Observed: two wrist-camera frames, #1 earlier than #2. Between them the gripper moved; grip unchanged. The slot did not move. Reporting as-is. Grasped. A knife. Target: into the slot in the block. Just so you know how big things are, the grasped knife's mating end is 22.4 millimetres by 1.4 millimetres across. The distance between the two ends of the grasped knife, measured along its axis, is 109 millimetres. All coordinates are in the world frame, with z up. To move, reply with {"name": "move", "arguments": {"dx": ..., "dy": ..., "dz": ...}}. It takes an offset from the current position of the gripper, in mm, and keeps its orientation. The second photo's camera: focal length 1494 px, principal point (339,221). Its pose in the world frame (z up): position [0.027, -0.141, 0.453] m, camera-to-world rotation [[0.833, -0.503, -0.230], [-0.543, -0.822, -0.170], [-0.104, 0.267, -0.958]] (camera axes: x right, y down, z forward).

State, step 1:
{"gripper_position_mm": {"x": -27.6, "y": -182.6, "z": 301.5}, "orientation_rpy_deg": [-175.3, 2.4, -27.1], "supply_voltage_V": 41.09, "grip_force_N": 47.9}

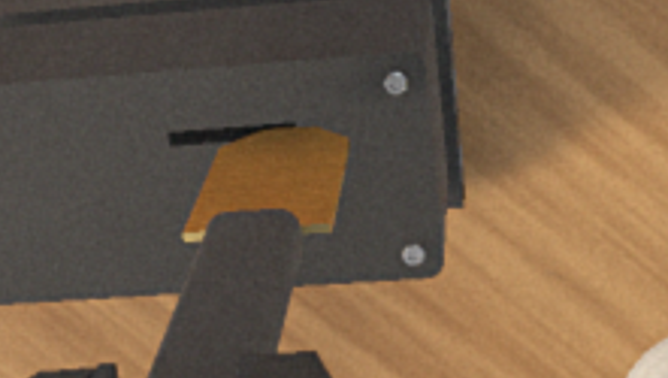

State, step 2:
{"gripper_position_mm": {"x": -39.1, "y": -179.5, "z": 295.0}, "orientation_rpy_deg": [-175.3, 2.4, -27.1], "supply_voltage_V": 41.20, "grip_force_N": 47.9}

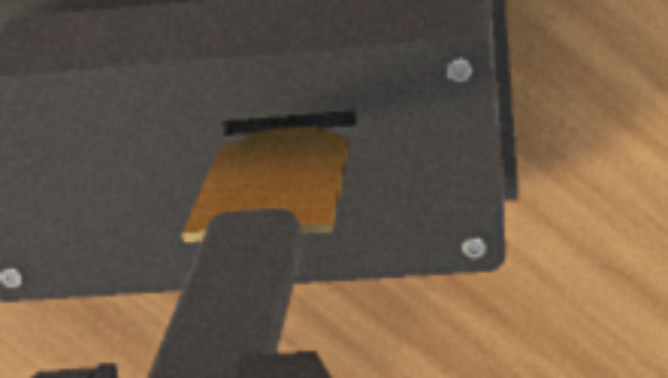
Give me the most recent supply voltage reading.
41.20 V
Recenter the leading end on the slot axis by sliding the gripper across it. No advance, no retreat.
{"name": "move", "arguments": {"dx": -0.2, "dy": 0.5, "dz": 0.1}}
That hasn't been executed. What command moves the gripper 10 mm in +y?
{"name": "move", "arguments": {"dx": 0.0, "dy": 10.0, "dz": 0.0}}
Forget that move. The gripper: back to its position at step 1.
{"name": "move", "arguments": {"dx": 11.5, "dy": -3.1, "dz": 6.5}}
